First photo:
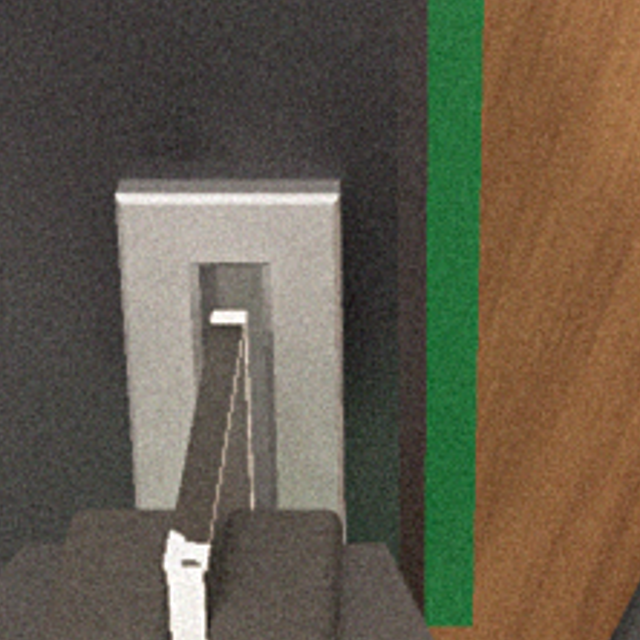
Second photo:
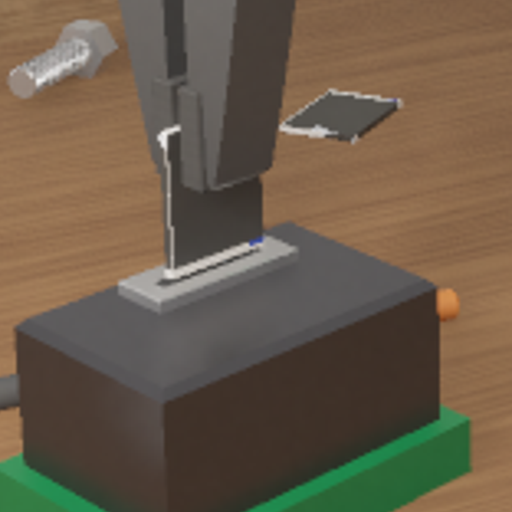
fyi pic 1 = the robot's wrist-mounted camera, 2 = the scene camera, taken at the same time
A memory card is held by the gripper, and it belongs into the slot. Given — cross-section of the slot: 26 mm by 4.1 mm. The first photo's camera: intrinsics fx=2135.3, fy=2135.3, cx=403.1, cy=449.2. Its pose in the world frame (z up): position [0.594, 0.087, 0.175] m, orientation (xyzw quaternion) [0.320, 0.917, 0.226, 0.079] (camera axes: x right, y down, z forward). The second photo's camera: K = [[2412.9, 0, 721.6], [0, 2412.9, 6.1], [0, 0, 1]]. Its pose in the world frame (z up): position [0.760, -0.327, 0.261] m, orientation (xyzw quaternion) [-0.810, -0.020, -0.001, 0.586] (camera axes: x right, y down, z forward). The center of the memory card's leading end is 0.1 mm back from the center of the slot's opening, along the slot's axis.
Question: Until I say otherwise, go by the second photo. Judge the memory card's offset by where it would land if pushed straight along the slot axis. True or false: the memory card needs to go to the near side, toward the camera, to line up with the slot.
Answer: True
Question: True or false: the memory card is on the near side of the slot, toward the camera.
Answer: False
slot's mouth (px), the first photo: [237, 450]
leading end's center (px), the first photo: [236, 473]
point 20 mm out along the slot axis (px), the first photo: [213, 610]
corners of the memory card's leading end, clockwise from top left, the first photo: [213, 309], [246, 309], [258, 625], [227, 625]
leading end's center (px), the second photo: [215, 261]
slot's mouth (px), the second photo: [209, 264]
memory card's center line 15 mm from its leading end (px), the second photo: [212, 194]
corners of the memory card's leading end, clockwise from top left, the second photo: [166, 277], [257, 242], [264, 245], [172, 280]
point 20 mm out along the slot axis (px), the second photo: [205, 175]
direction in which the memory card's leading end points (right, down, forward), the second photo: [-0.02, 0.95, 0.31]
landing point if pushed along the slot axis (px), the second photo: [215, 261]
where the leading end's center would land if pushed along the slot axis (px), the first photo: [236, 472]
